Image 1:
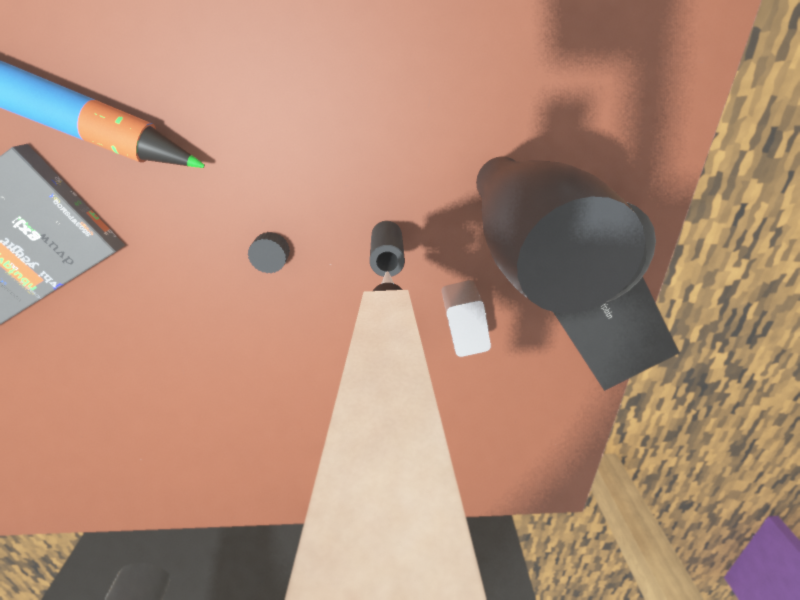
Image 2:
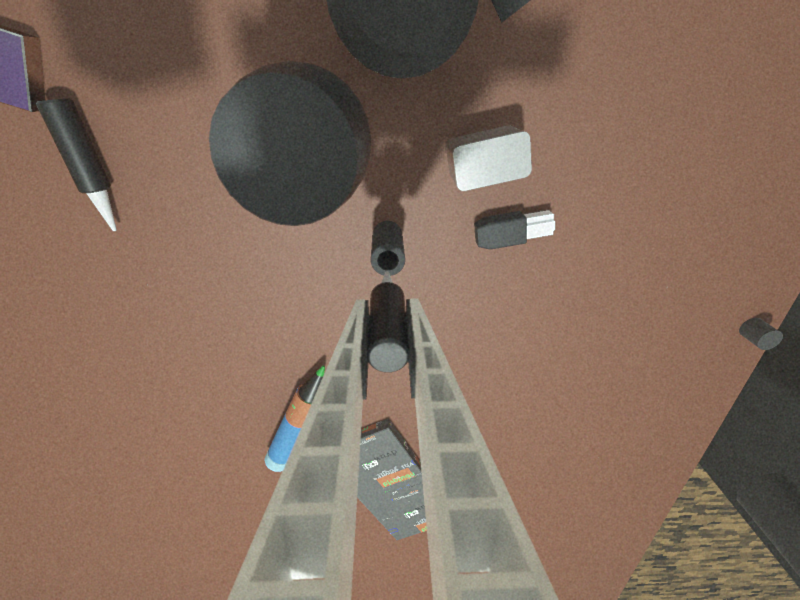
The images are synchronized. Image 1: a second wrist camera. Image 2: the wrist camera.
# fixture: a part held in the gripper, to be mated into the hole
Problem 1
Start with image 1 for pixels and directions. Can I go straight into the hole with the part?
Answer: Yes. It's lined up and straight, so push it straight in.
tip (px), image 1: (387,273)
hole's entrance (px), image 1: (387,261)
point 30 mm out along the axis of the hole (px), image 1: (387,291)
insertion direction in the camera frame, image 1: [-0.04, -0.50, 0.87]
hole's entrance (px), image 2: (388,260)
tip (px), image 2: (387,273)
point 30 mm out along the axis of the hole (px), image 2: (388,290)
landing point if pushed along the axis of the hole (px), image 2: (386,260)
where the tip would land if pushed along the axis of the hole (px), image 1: (387,260)
